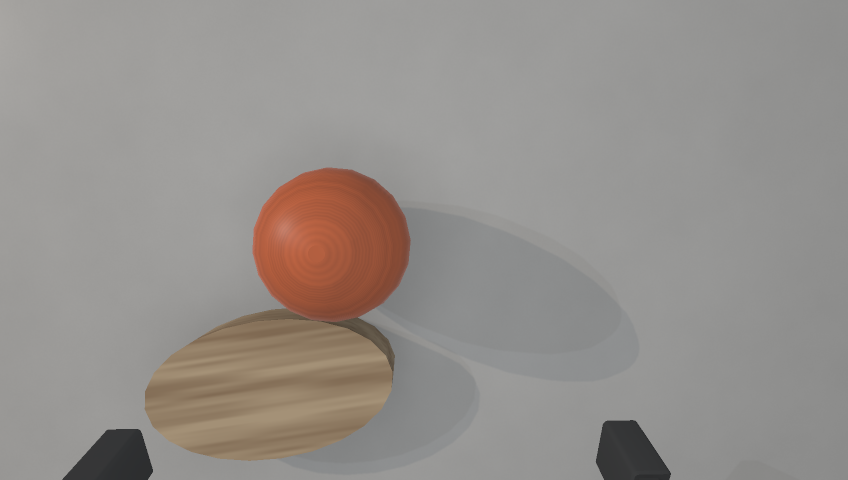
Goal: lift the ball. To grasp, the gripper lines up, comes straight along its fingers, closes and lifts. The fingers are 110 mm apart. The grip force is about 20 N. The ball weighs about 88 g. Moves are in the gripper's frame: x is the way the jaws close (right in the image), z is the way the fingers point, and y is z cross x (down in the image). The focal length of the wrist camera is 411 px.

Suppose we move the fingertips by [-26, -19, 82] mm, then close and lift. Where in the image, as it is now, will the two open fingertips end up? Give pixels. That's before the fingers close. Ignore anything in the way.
[193, 252] and [460, 250]

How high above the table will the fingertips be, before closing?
40 mm

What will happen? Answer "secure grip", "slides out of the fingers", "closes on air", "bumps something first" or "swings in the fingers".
secure grip
